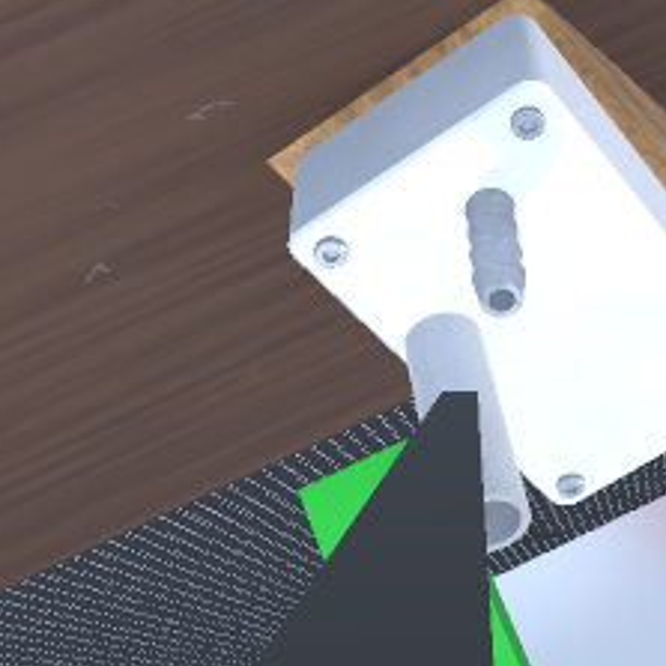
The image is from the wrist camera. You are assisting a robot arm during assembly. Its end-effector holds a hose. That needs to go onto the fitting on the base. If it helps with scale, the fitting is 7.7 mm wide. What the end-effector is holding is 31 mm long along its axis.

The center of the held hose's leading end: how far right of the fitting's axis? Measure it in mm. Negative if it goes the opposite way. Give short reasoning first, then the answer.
Leading end at (442, 339), fitting at (501, 300)
Gap along the axis ≈ 7.6 mm
Pushed straight on, it lands at (440, 304)
Its miss has a component of 61.7 px left
Scale that way ≈ 7.35 px/mm
Offset = 61.7 / 7.35 = 8.4 mm
=> -8.4
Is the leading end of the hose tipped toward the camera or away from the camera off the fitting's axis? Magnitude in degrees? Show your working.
If it were straight, the hose would be seen about 39° from end-on
It's seen about 44° from end-on
Its rear end leans 44 - 39 = 5° away from the camera, so its leading end points toward the camera
=> Toward, 5°
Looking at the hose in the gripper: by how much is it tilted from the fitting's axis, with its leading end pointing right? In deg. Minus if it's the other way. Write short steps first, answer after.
Leading end at (442, 339)
30 mm back along its center line: (485, 515)
If it were straight, that would be at (454, 505)
The difference has a component of 29.4 px right
At about 8.8 px/mm, that's 29.4 / 8.8 = 3.3 mm
Its rear end leans asin(3.3 / 30) = 6° that way, so its leading end points left
=> -6
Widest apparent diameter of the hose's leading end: 78 px
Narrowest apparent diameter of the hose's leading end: 56 px
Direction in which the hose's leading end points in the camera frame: [-0.25, -0.63, 0.73]
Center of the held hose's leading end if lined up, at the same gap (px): (506, 335)
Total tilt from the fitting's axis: 8°
